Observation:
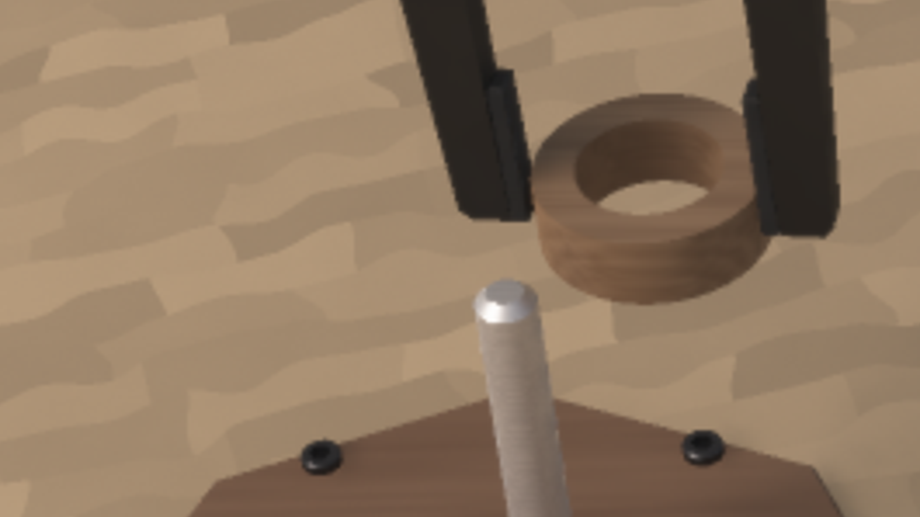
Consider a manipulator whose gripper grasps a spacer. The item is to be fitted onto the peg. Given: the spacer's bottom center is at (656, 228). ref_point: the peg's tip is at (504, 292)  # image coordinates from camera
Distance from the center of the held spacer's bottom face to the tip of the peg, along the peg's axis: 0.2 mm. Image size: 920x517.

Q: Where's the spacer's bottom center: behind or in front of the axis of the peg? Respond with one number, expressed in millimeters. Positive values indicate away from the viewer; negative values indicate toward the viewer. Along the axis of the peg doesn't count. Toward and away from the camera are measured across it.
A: 8
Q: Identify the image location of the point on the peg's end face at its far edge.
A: (502, 279)
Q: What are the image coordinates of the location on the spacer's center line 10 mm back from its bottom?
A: (649, 167)
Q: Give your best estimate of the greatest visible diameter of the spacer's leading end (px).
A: 236 px
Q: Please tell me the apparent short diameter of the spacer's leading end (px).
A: 150 px
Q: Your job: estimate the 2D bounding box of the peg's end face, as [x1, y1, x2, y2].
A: [484, 279, 523, 304]
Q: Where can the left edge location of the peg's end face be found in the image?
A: (484, 294)
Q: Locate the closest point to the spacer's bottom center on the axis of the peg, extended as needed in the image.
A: (504, 291)
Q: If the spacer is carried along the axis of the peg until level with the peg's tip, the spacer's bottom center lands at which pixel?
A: (656, 229)
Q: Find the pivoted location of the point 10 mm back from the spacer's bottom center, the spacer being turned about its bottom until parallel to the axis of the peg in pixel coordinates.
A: (649, 167)
